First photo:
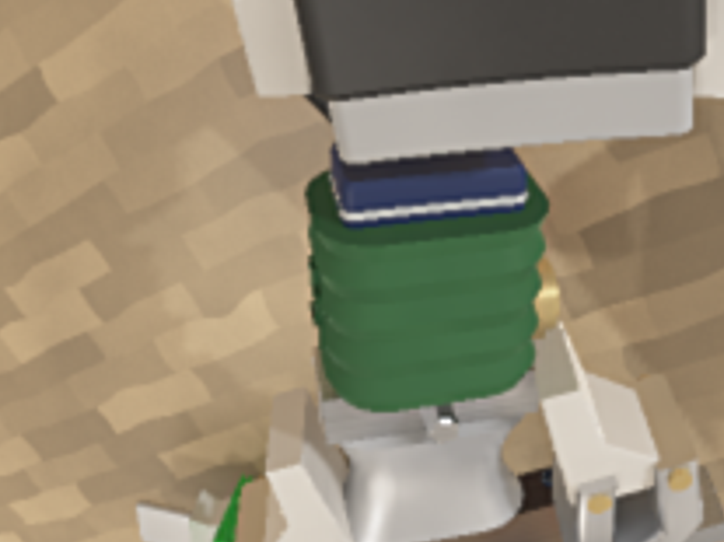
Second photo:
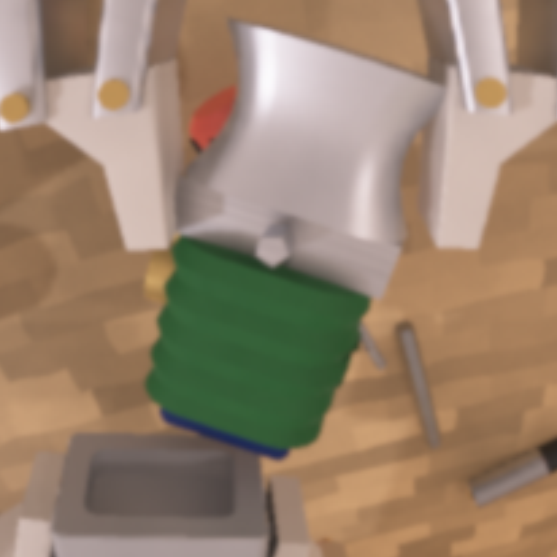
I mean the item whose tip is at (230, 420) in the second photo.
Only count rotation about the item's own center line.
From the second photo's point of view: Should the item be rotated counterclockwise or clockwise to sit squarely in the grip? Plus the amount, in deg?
counterclockwise, 10°

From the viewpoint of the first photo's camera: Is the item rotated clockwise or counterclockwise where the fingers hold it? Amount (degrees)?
counterclockwise, 10°

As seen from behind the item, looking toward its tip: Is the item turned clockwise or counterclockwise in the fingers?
clockwise

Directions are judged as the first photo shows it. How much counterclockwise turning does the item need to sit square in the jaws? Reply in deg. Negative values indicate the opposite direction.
-10

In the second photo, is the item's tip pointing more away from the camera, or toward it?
away
